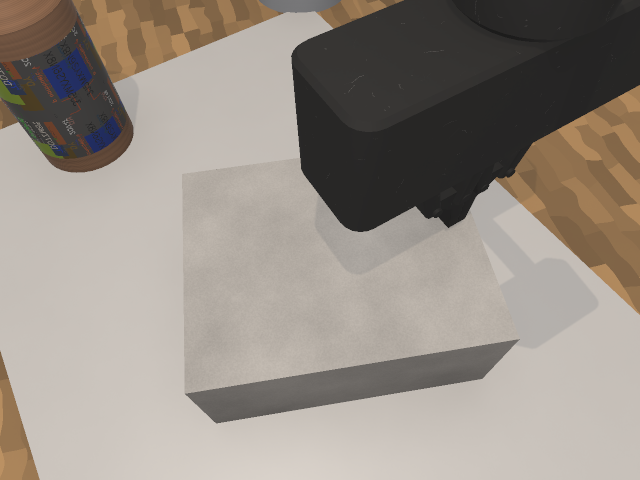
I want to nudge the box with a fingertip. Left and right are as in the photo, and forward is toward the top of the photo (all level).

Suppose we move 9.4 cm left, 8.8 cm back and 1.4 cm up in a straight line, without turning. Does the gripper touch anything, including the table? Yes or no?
No
